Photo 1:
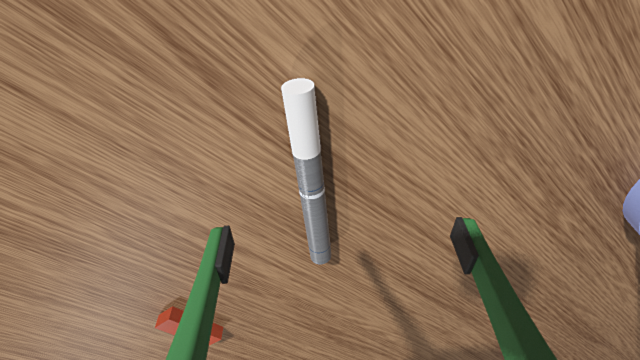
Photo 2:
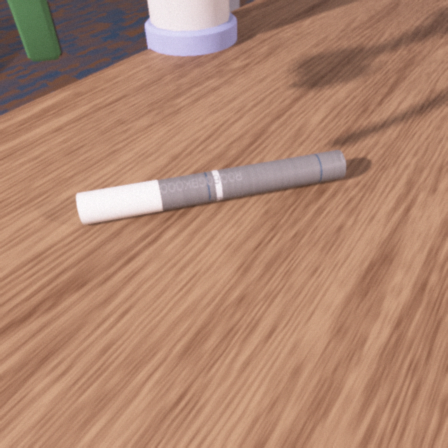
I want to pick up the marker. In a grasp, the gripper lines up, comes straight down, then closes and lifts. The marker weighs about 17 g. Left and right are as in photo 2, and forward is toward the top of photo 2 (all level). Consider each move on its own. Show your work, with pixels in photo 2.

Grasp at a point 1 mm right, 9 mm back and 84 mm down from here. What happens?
Open fingertips: (106, 160) and (101, 250)
Their height above the table: 7 mm
Way in: clear.
The fingers overlap it by 9 mm from their tips.
Width at the pads: 15 mm
Once gripped, the pads press on it head-on.
Weight: about 17 g
Center of mass: (215, 185), 59 mm horizontally from the middle of where it's gripped
The pads can hold that.
Answer: It's held firmly, and lifts cleanly.

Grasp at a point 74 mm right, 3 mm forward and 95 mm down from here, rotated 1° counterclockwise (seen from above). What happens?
Open fingertips: (230, 163) and (261, 246)
Their height above the table: -5 mm
Way in: a finger hits the table at (222, 156).
Answer: A finger hits the table on the way in.

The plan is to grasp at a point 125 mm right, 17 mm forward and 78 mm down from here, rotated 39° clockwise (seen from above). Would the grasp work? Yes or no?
Open fingertips: (311, 193) and (355, 125)
Their height above the table: 13 mm
Way in: clear.
The fingers overlap it by 3 mm from their tips.
They meet a corner or a slope.
That's too steep for friction to hold.
Answer: No

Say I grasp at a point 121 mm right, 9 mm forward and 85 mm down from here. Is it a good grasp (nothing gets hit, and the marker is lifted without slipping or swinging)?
Open fingertips: (308, 139) and (359, 218)
Their height above the table: 6 mm
Way in: clear.
The fingers overlap it by 10 mm from their tips.
Width at the pads: 15 mm
Once gripped, the pads press on it head-on.
Weight: about 17 g
Center of mass: (215, 185), 64 mm horizontally from the middle of where it's gripped
The pads can hold that.
Answer: Yes.
